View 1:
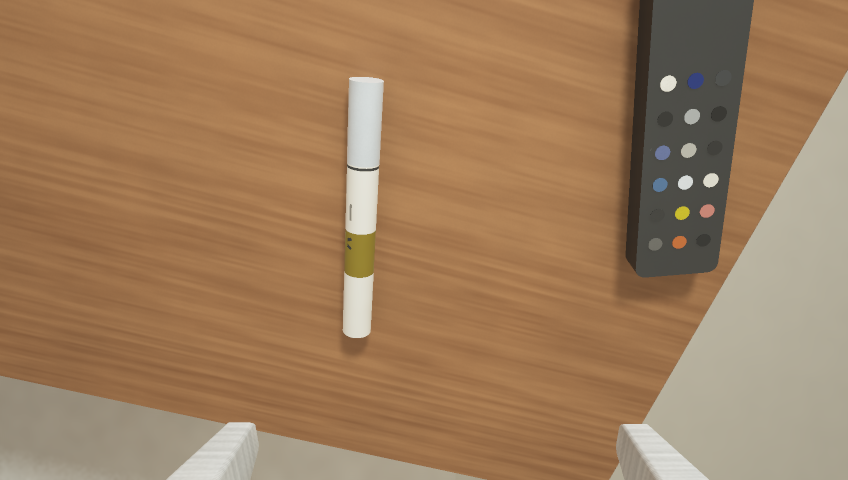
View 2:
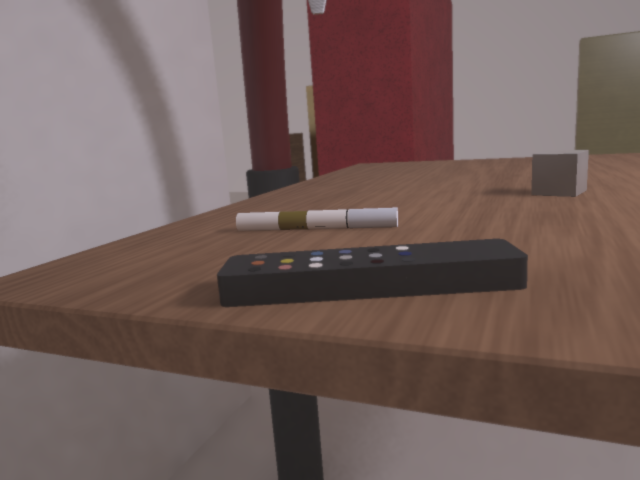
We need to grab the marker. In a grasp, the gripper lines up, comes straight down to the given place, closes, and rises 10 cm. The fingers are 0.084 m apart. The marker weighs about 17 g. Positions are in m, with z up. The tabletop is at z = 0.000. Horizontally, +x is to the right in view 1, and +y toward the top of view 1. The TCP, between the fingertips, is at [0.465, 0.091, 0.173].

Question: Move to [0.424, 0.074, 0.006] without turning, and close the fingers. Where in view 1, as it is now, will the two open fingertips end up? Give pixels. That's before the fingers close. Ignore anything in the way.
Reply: [277, 221] and [436, 220]

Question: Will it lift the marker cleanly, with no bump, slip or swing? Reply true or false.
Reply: true

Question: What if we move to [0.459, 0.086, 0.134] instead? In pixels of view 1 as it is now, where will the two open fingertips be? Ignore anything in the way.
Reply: [278, 351] and [555, 351]

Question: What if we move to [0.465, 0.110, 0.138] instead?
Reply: [285, 290] and [588, 290]
